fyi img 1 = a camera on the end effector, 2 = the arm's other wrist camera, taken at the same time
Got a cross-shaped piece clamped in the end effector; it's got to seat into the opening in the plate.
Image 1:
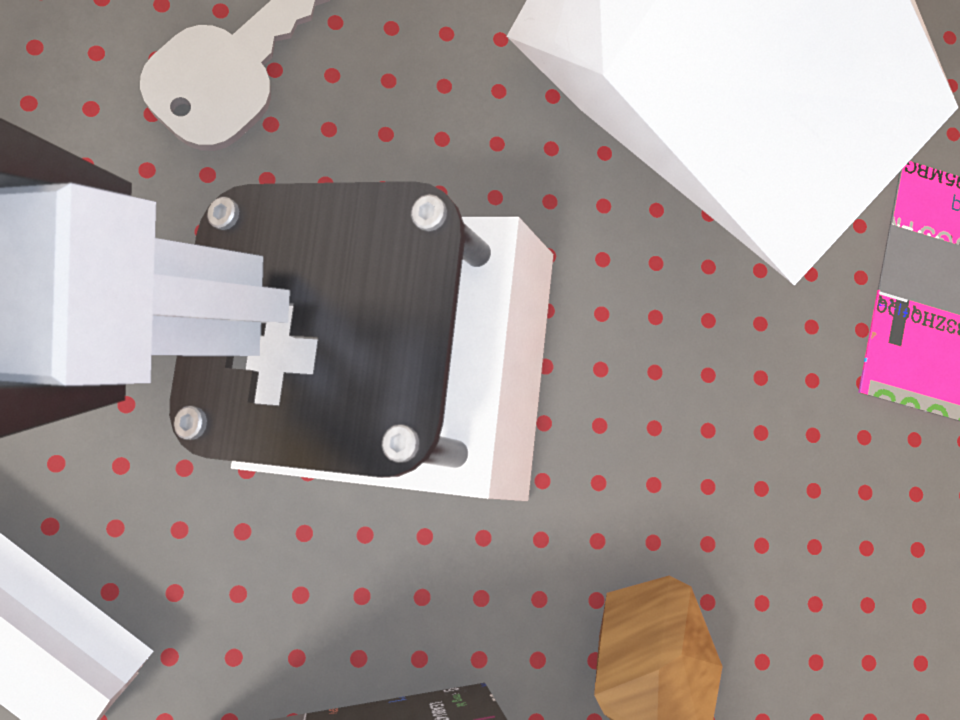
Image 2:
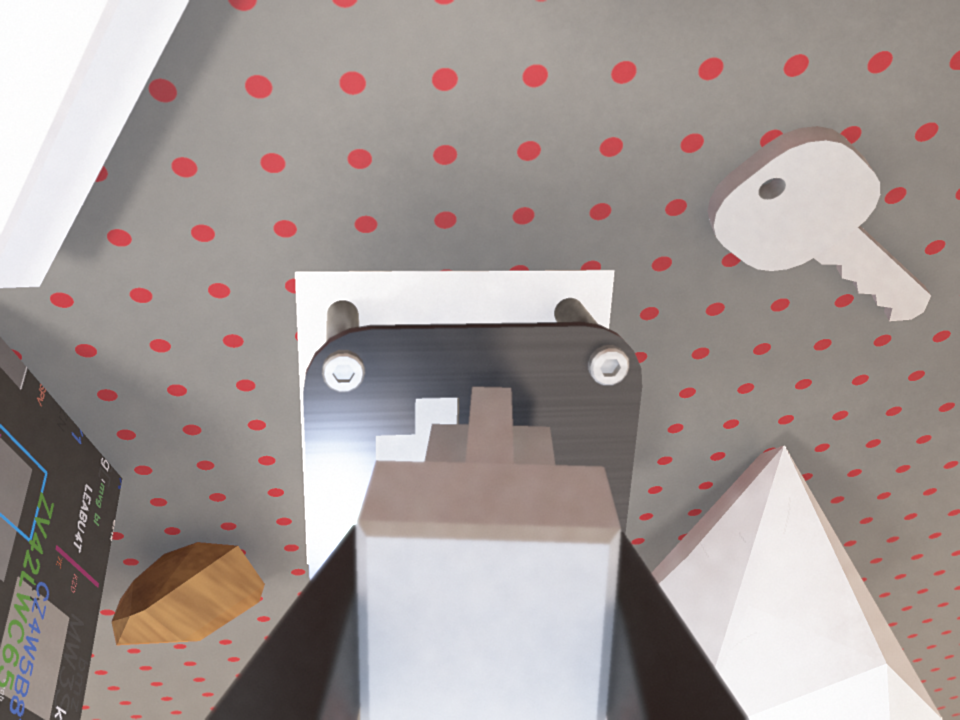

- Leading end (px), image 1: [251, 306]

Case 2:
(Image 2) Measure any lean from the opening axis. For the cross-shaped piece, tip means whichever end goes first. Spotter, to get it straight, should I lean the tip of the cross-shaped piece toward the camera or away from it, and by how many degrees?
Toward the camera, 7°

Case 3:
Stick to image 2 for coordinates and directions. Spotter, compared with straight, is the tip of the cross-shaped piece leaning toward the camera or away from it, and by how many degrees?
Away from the camera, 7°

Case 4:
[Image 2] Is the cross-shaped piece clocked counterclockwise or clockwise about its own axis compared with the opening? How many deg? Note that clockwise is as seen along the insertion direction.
Counterclockwise, 1°
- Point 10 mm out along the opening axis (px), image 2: [444, 488]
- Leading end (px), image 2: [490, 440]
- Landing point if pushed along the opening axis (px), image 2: [487, 431]
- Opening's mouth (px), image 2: [436, 453]
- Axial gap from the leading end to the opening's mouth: 2.7 mm
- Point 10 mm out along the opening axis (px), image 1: [234, 341]
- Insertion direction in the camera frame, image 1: [0.33, 0.17, 0.93]
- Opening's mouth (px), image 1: [270, 352]
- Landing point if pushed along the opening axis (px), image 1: [260, 309]
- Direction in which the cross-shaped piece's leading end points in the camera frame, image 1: [0.42, 0.00, 0.91]

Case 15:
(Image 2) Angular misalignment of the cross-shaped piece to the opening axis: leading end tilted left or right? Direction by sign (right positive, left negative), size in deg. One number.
8
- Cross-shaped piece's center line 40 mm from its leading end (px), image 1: [37, 287]

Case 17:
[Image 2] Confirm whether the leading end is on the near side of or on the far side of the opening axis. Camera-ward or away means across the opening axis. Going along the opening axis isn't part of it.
Near side

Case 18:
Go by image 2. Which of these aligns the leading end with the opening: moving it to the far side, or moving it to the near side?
Far side
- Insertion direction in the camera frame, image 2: [-0.15, -0.37, 0.92]
